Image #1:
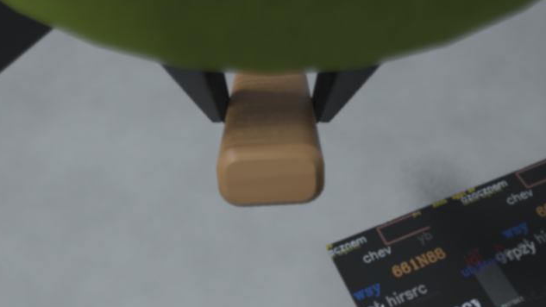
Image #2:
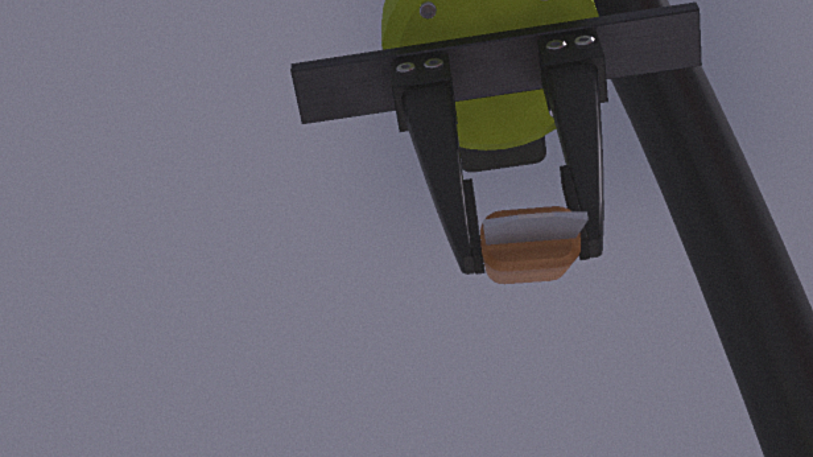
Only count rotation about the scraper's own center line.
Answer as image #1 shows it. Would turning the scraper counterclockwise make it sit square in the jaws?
no
